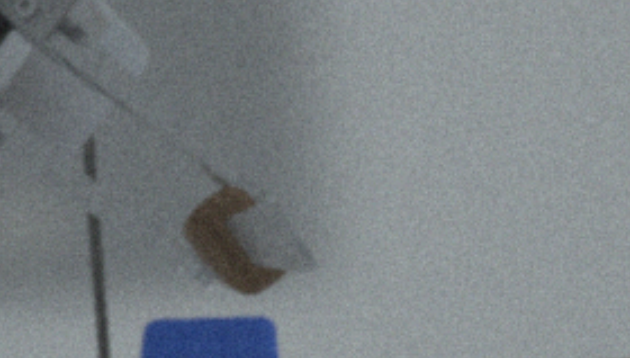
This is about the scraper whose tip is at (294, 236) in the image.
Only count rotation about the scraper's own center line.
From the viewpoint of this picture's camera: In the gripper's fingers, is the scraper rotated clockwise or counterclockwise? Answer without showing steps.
clockwise
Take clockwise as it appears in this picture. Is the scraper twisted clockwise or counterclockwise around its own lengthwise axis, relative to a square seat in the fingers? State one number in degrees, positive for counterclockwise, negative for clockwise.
-17.4
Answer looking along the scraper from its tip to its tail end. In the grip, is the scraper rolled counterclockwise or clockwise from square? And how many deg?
17.4° clockwise
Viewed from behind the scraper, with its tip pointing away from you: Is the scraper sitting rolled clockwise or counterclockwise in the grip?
counterclockwise
